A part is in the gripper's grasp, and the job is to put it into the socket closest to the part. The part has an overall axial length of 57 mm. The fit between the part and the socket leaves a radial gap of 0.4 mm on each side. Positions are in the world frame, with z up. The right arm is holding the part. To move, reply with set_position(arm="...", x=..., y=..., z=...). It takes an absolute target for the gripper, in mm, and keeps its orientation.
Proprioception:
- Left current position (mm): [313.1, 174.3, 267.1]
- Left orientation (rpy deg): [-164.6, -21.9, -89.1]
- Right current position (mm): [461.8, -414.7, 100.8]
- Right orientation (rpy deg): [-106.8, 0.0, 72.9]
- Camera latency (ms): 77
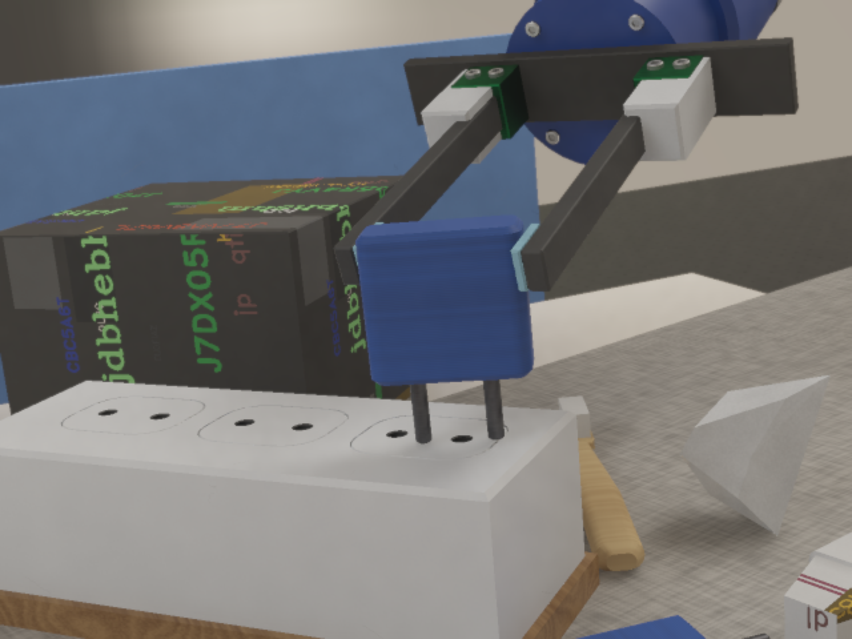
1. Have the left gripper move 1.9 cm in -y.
set_position(arm="left", x=313.1, y=155.3, z=267.1)
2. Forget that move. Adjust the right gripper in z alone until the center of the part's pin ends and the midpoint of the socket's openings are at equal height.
set_position(arm="right", x=461.8, y=-414.7, z=100.0)
